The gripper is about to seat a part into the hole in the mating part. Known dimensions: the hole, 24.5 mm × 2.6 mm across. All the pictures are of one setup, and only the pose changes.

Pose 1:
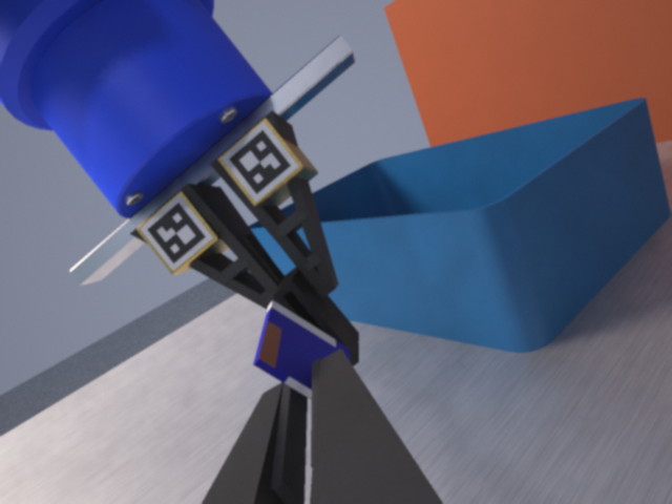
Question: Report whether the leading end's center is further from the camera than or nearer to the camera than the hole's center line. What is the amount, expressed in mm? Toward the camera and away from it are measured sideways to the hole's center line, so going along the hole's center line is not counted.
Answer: nearer, 0.4 mm

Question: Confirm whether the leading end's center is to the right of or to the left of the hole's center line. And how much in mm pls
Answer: left, 1.9 mm

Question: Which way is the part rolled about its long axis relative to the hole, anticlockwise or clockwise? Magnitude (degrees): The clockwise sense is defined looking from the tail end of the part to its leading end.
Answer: anticlockwise, 16°

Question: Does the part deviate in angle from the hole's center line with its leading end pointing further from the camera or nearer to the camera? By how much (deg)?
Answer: nearer, 3°

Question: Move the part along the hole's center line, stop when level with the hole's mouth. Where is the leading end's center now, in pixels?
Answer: (309, 325)

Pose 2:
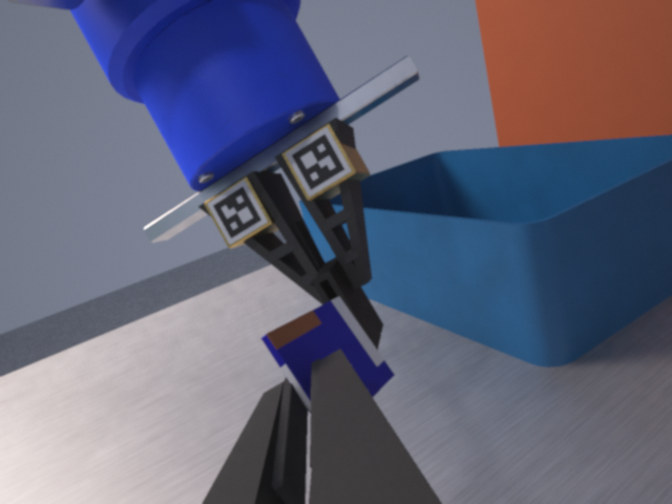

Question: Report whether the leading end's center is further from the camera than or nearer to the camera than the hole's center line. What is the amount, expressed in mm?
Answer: nearer, 5.1 mm

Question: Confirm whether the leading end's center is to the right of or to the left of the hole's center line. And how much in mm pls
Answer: right, 7.1 mm

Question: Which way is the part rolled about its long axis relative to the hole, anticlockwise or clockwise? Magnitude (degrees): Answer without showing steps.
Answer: anticlockwise, 10°

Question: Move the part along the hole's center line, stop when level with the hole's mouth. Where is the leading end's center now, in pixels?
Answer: (372, 310)

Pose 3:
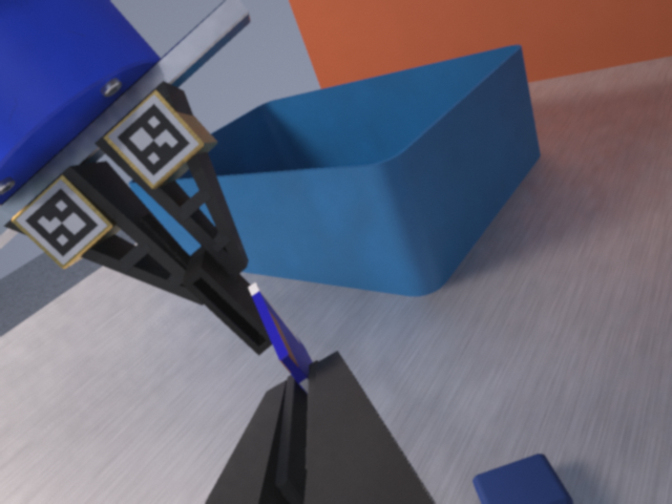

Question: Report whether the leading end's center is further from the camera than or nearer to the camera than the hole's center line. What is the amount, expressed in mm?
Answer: further, 0.8 mm

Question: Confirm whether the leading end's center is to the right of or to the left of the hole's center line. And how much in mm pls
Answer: right, 11.6 mm

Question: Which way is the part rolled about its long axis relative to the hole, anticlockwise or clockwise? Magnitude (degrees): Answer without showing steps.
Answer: clockwise, 8°

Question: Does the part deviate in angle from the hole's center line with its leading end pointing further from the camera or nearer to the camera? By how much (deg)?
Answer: nearer, 4°

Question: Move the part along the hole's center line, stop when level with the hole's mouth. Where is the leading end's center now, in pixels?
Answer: (276, 312)

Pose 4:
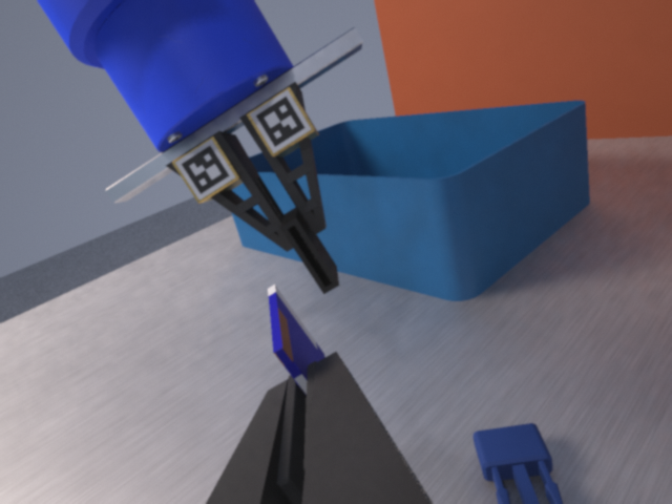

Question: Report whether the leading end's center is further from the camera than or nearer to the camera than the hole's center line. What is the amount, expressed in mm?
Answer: further, 4.5 mm

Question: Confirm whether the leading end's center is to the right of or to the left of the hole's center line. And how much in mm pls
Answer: left, 2.7 mm

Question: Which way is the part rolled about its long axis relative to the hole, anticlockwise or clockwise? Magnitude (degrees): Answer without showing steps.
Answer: 0°

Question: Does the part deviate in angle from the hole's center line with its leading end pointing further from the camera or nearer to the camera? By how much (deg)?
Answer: nearer, 2°

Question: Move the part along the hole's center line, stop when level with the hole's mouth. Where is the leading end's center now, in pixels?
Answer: (301, 268)

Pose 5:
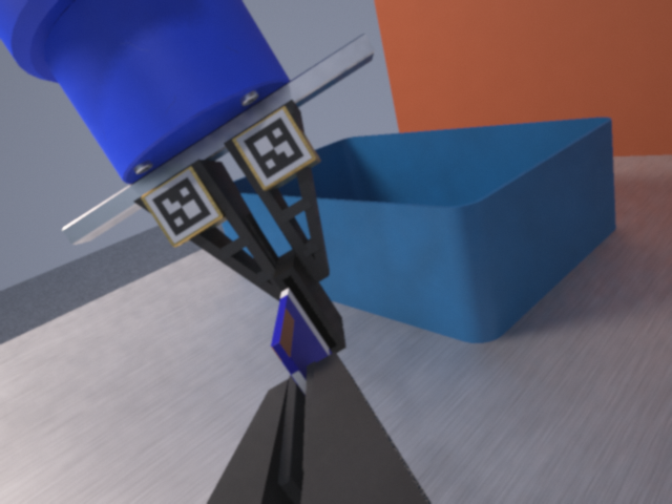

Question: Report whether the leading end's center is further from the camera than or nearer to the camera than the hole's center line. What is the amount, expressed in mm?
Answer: 0.0 mm

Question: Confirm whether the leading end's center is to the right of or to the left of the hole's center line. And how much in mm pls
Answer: 0.0 mm

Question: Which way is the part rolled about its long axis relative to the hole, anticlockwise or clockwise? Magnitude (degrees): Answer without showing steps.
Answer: 0°

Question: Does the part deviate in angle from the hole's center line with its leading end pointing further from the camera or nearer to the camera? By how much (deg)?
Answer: 0°

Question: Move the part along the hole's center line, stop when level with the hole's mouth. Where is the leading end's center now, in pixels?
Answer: (310, 313)

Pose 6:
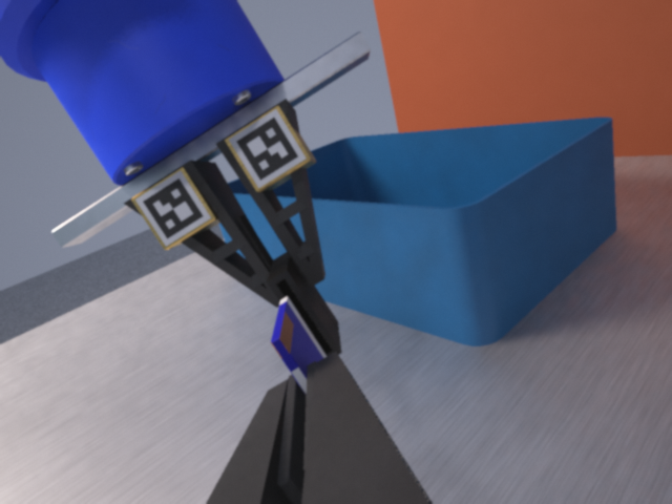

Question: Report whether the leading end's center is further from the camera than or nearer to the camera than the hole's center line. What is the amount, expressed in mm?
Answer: further, 2.4 mm

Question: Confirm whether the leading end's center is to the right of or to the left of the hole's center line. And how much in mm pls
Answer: right, 1.2 mm

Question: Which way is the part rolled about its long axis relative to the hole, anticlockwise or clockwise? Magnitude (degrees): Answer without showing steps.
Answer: 0°

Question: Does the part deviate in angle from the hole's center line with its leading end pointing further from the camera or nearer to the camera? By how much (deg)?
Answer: further, 5°

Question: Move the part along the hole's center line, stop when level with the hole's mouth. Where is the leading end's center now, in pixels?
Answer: (309, 326)
